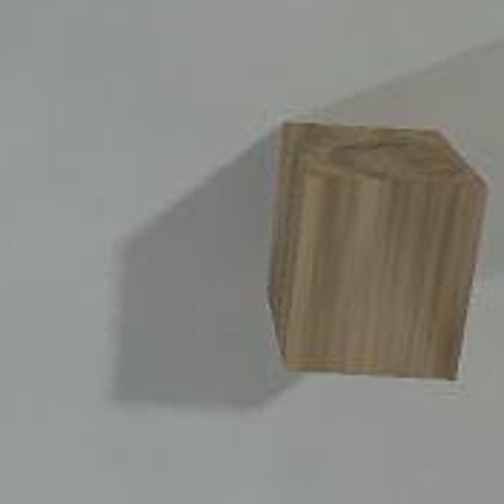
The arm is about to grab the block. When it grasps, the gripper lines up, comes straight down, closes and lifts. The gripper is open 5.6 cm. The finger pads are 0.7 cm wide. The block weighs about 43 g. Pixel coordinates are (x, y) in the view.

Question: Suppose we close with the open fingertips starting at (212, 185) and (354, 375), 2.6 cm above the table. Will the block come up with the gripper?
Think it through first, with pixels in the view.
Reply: Way in: clear.
The fingers overlap it by 2.1 cm from their tips.
They meet a corner or a slope.
That's too steep for friction to hold.
Answer: No
